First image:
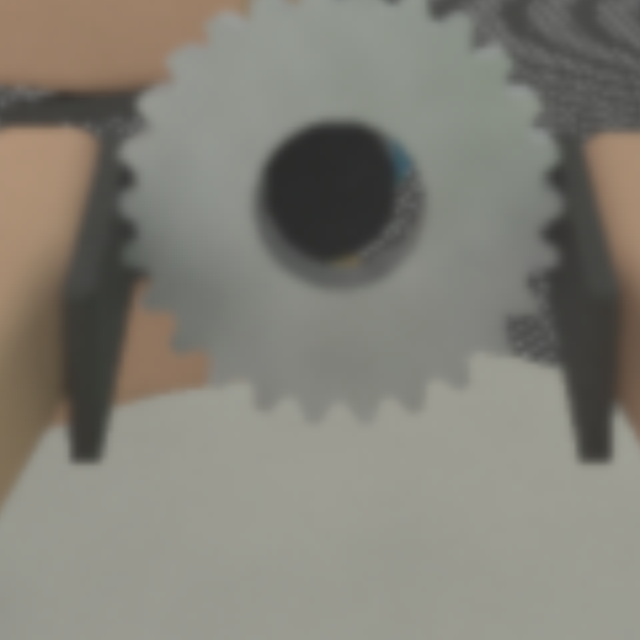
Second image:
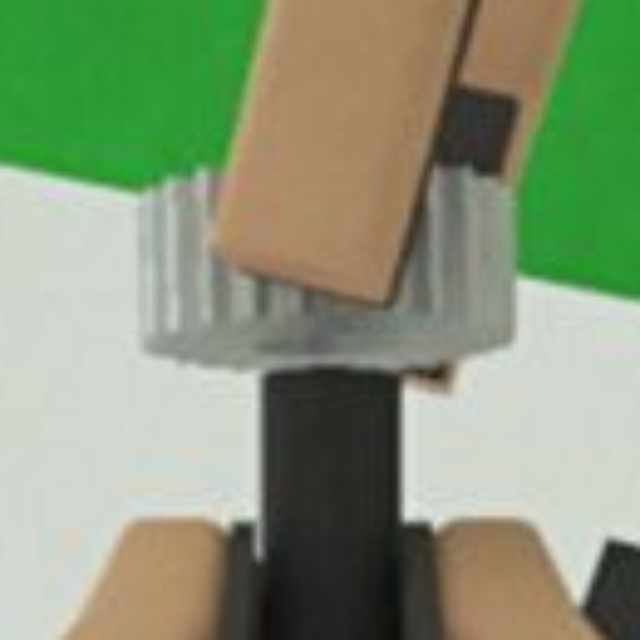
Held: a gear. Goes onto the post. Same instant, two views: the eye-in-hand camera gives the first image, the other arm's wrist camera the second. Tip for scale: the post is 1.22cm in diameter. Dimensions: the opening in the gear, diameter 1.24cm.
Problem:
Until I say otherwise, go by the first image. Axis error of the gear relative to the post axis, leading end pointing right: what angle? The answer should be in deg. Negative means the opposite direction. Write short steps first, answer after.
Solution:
Leading end at (343, 186)
10 mm back along its center line: (340, 201)
If it were straight, that would be at (343, 205)
The difference has a component of 3.4 px left
At about 13.8 px/mm, that's 3.4 / 13.8 = 0.2 mm
Its back end leans asin(0.2 / 10) = 1° that way, so its leading end points right
Answer: 1

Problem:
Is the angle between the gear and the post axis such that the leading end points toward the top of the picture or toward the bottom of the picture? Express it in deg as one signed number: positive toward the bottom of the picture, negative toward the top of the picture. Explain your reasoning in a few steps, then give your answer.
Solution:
Leading end at (343, 186)
10 mm back along its center line: (340, 201)
If it were straight, that would be at (343, 205)
The difference has a component of 3.5 px toward the top of the picture
At about 13.65 px/mm, that's 3.5 / 13.65 = 0.3 mm
Its back end leans asin(0.3 / 10) = 2° that way, so its leading end points toward the bottom of the picture
Answer: 2

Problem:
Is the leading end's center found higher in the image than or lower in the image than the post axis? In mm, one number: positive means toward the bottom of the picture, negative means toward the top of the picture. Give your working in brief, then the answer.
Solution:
Leading end at (343, 186), post at (320, 187)
Gap along the axis ≈ 3.0 mm
Pushed straight on, it lands at (343, 181)
Its miss has a component of 5.7 px toward the top of the picture
Scale that way ≈ 12.64 px/mm
Offset = 5.7 / 12.64 = 0.5 mm
Answer: -0.5

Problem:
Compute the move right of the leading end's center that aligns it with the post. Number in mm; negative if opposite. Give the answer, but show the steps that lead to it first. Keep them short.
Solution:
Leading end at (343, 186), post at (320, 187)
Gap along the axis ≈ 3.0 mm
Pushed straight on, it lands at (343, 181)
Its miss has a component of 23.1 px right
Scale that way ≈ 12.76 px/mm
Offset = 23.1 / 12.76 = 1.8 mm
Answer: -1.8
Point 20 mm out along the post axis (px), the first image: (317, 226)
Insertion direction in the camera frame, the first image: [-0.01, -0.15, 0.99]
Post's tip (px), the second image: (330, 377)
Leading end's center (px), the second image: (328, 346)
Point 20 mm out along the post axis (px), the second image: (330, 143)
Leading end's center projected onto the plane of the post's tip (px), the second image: (328, 381)
